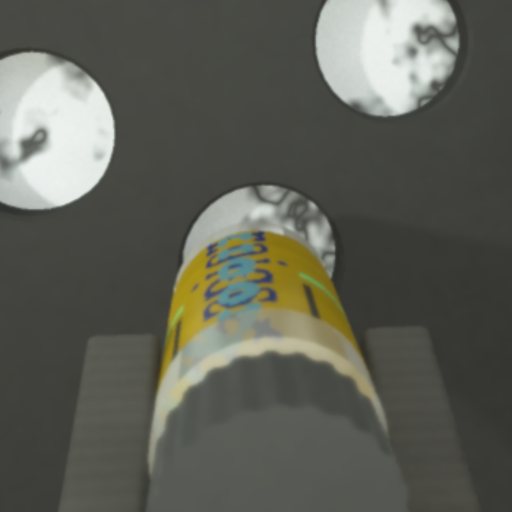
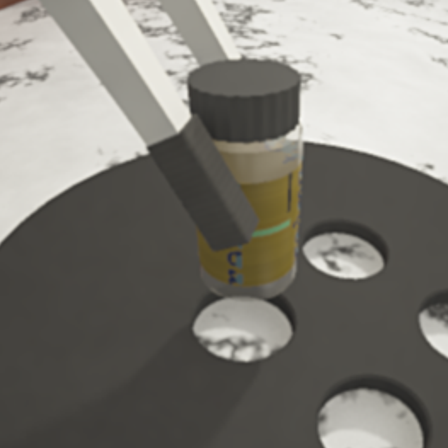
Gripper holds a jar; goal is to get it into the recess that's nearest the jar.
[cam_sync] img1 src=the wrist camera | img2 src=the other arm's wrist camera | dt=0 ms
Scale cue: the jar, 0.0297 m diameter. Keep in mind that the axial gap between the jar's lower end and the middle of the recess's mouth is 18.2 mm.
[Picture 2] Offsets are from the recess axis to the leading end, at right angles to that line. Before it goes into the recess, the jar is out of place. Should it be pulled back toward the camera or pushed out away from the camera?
Pulled back

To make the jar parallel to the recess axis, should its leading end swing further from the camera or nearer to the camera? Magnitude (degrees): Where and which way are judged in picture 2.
1.3° further

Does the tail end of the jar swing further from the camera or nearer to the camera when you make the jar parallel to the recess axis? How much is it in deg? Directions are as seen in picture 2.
1.3° nearer

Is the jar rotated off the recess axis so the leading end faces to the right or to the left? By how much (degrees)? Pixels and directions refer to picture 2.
2.8° right

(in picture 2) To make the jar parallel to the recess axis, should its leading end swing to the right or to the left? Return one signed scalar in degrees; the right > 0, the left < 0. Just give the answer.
-2.8

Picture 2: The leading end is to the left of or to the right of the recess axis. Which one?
Right

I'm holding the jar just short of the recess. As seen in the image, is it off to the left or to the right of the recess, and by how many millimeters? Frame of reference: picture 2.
To the right, 0.6 mm

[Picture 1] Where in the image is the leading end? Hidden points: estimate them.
x=252, y=294

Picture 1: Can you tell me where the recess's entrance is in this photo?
x=262, y=265

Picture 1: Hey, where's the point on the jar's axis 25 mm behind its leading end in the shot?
x=259, y=355

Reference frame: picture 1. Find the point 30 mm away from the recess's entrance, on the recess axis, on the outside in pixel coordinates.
x=274, y=315

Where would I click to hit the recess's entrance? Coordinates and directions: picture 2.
x=243, y=318

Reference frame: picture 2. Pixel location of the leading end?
x=247, y=272

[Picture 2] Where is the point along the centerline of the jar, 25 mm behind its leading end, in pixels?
x=247, y=207

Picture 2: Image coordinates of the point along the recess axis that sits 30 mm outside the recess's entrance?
x=247, y=250

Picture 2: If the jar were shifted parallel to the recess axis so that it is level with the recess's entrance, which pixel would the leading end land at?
x=245, y=311

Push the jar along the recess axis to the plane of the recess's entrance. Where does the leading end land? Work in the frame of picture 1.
x=247, y=266

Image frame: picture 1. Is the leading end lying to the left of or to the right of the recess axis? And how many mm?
3.1 mm left

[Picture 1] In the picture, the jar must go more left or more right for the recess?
More right
